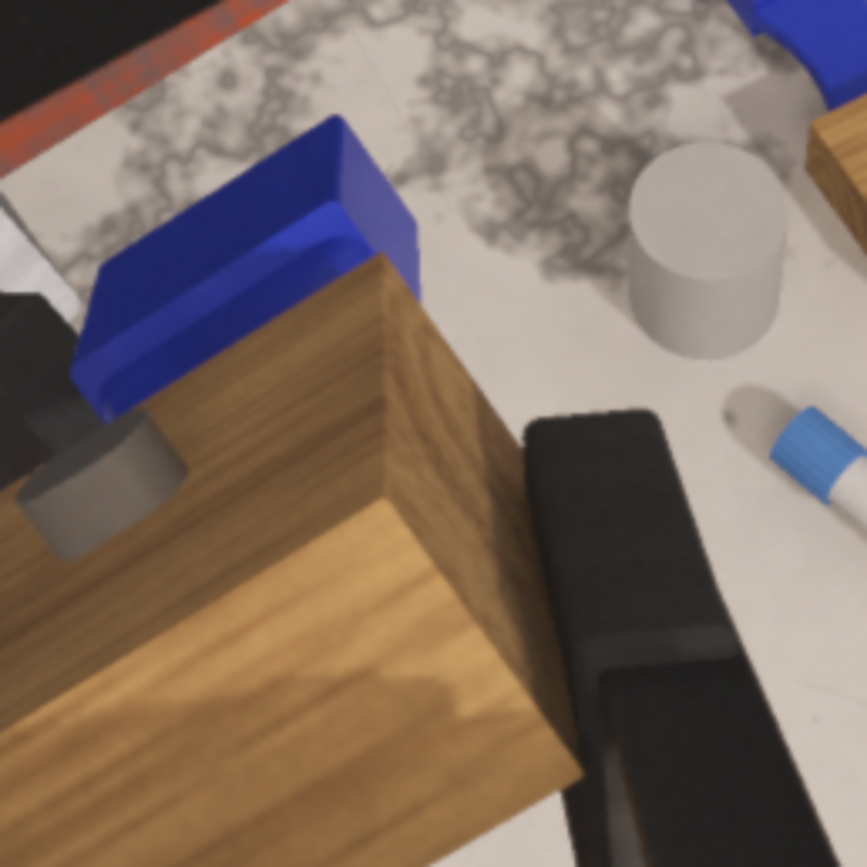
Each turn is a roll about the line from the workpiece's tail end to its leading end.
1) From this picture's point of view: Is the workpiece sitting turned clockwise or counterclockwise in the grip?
Counterclockwise
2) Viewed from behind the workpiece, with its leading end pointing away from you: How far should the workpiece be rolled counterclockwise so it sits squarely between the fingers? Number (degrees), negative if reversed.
-29
